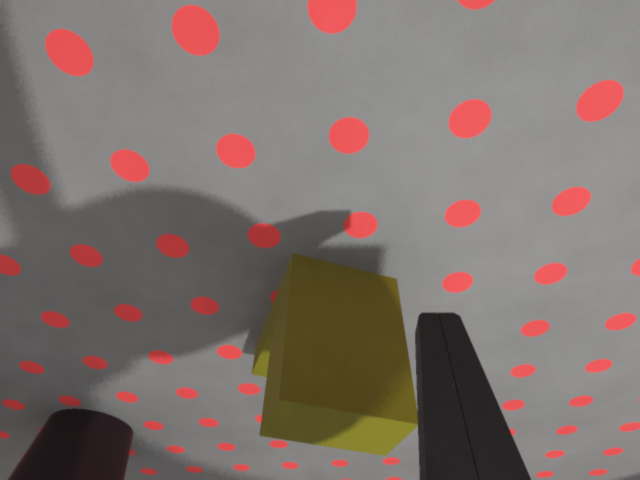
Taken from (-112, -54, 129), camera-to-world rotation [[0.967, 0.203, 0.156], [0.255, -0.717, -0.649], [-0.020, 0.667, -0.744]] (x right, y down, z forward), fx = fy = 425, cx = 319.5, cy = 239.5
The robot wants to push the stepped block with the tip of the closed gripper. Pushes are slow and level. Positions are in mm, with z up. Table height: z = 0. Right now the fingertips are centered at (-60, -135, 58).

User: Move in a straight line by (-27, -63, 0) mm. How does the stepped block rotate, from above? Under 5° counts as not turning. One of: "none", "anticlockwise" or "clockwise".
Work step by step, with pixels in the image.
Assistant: The push goes from (435, 320) to (289, 412).
In the image, it goes mostly left.
The center of mass is at (327, 346). Projected to the push's height, it's at (327, 423).
The push's line passes above the center of mass.
Pushing left, above the center of mass, turns it counterclockwise.
Answer: anticlockwise

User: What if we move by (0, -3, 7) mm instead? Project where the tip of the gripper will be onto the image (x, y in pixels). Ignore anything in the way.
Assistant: (435, 347)

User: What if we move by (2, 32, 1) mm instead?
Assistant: (507, 238)
